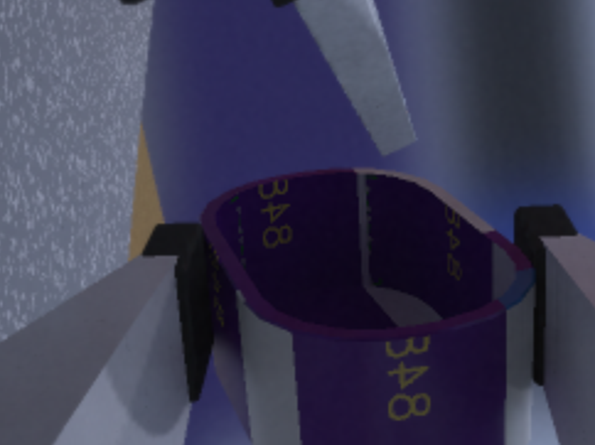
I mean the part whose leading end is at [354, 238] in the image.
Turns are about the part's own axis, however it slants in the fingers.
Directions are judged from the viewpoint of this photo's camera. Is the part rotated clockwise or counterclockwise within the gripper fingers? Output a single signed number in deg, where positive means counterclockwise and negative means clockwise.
19
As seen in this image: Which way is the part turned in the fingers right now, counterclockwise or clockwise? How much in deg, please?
counterclockwise, 19°
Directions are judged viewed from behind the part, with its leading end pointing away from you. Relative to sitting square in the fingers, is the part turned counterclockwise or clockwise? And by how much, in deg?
clockwise, 19°
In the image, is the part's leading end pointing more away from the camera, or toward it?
toward
